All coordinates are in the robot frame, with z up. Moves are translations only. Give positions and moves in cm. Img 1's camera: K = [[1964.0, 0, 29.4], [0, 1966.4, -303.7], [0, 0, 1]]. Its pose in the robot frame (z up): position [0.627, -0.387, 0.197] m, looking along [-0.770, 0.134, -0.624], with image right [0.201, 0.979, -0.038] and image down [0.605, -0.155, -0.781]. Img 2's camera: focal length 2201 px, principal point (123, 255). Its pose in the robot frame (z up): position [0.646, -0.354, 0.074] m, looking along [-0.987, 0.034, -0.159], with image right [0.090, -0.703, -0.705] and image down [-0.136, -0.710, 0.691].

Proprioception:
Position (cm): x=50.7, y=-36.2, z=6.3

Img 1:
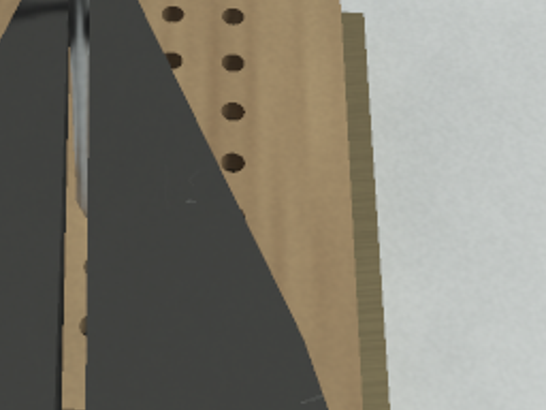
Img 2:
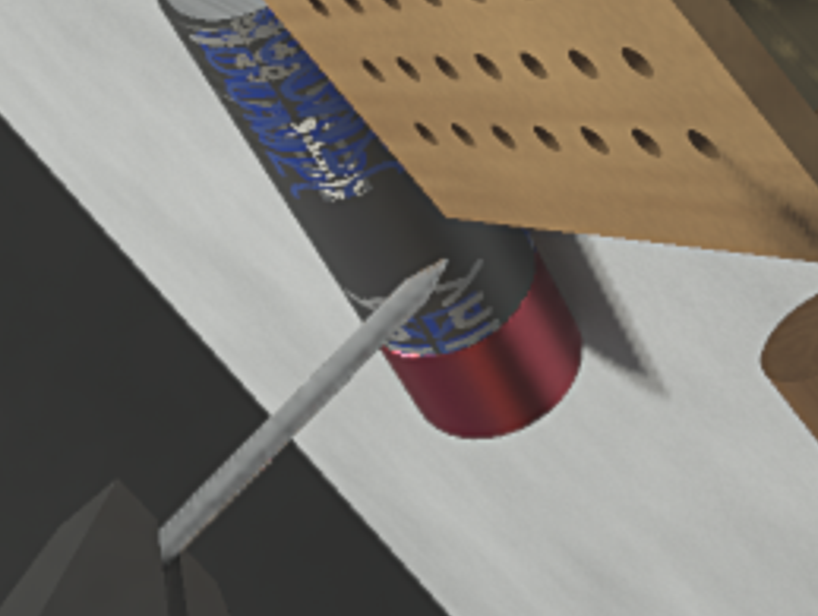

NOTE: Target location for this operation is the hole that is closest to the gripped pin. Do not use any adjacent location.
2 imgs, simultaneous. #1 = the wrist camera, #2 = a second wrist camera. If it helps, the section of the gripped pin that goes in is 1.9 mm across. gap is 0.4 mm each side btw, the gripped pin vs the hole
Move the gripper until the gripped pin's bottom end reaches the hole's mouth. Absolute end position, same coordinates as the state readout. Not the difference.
x=50.7, y=-36.2, z=4.5

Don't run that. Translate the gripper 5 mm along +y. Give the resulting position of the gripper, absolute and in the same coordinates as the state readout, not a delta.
x=50.7, y=-35.7, z=6.3
